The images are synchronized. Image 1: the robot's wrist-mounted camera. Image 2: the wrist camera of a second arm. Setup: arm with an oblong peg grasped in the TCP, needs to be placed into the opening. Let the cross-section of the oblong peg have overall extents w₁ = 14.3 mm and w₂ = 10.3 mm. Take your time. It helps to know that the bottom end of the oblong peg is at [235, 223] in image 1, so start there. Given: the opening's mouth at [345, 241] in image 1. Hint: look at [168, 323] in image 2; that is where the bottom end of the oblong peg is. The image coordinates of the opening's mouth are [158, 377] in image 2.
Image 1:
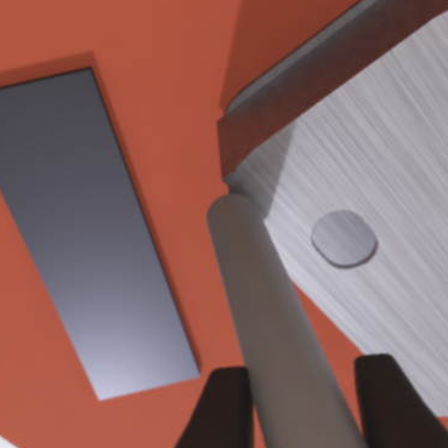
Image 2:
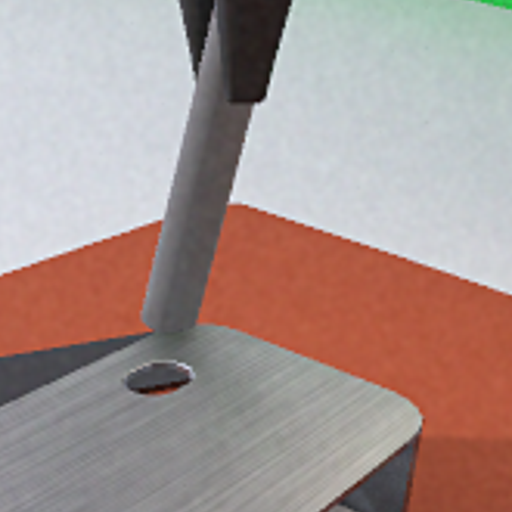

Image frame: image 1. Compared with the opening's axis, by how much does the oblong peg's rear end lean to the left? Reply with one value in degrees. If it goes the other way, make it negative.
-7

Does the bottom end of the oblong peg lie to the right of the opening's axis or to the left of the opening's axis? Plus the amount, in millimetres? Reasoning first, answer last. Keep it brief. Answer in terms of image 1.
Tip at [235, 223], opening at [345, 241]
Gap along the axis ≈ 1.2 mm
Pushed straight in, it lands at [235, 220]
Its miss has a component of 102.2 px to the left
Scale that way ≈ 4.74 px/mm
Offset = 102.2 / 4.74 = 21.6 mm
So: left, 21.6 mm

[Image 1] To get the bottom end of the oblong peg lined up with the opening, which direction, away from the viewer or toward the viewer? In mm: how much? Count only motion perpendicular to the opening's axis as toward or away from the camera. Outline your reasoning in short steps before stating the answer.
Image 1: tip at [235, 223], opening at [345, 241]
Image 2: tip at [168, 323], opening at [158, 377]
Let g be the gap along the axis, d the offset away from image 1's camera, and s the offset to the right in image 1
s ≈ -21.6 mm
In image 1 it looks -10.6 mm out along the axis: 0.59 g + 0.8 d + 0.1 s = -10.6
In image 2 it looks 12.8 mm out along the axis: 0.88 g - 0.19 d - 0.44 s = 12.8
Solving: g = 1.3 mm, d = -11.5 mm
So: away, 11.5 mm

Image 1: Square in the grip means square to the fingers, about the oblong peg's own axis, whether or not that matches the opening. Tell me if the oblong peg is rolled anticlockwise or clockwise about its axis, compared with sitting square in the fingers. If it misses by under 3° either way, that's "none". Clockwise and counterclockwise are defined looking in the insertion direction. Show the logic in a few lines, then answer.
Across its tip, its midline runs from [218, 233] to [253, 213]
Square in the fingers, that would run from [215, 226] to [256, 220]
So it's rolled about 23° anticlockwise
So: anticlockwise

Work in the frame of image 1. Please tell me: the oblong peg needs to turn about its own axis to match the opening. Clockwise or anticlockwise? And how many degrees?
anticlockwise, 10°

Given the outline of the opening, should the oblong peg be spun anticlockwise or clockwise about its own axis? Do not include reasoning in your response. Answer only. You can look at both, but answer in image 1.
anticlockwise

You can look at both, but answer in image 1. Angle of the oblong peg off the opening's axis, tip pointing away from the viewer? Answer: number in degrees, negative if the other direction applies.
9

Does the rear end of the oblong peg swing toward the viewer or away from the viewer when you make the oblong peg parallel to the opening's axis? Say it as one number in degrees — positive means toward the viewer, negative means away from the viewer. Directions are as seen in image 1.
-9
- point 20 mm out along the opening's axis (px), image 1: [365, 299]
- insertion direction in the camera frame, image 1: [-0.12, -0.51, 0.85]
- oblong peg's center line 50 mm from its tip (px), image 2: [218, 123]
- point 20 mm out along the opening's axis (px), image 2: [160, 292]
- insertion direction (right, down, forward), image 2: [-0.02, 0.90, 0.43]
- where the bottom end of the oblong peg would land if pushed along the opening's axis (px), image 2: [167, 327]
